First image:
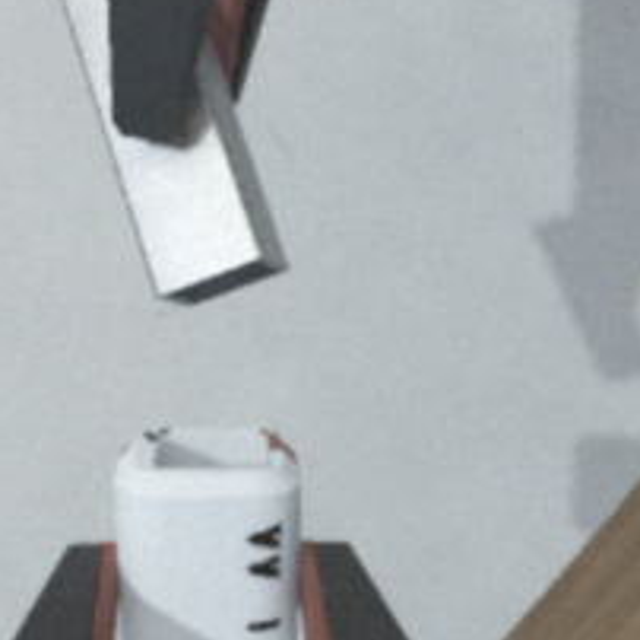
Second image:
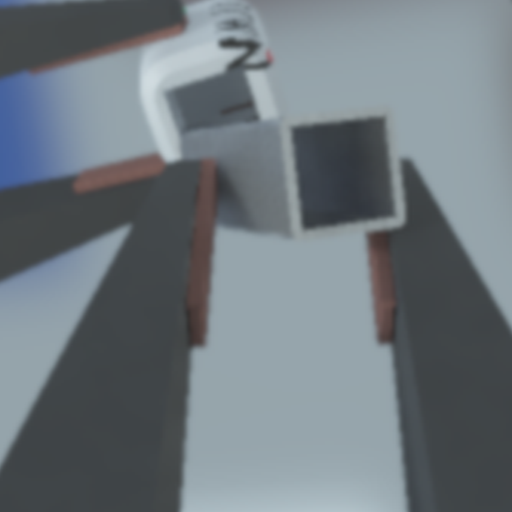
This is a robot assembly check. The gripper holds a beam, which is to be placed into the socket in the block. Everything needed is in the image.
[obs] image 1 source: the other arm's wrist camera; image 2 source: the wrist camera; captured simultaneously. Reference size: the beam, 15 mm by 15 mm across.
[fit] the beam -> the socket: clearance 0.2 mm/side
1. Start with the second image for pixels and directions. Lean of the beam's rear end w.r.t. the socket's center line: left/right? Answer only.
Right
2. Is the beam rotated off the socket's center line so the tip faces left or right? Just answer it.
Left
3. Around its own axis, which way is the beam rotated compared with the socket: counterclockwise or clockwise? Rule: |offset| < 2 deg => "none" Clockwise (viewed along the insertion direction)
Clockwise
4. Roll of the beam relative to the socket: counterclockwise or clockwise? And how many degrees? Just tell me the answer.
Clockwise, 15 deg
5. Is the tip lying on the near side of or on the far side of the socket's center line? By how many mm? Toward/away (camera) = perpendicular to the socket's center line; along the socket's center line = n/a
Far side, 1.7 mm
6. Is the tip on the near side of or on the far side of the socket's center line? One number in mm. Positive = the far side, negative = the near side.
1.7
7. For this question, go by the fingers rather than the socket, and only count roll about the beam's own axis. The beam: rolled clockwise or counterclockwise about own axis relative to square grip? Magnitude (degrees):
Counterclockwise, 6 deg
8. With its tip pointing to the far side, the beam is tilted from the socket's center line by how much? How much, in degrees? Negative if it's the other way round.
21
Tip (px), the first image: [225, 283]
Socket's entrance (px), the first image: [212, 450]
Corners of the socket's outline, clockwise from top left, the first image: [157, 434], [266, 433], [272, 467], [152, 468]
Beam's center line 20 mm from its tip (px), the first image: [178, 143]
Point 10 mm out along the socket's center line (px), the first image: [212, 377]
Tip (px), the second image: [227, 173]
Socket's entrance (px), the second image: [215, 116]
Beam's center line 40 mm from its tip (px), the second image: [318, 172]
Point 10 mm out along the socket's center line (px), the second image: [219, 136]
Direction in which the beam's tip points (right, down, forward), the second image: [-0.36, 0.01, 0.93]
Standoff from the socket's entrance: 22.5 mm
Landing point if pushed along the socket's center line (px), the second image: [219, 124]
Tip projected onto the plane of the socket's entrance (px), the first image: [225, 450]
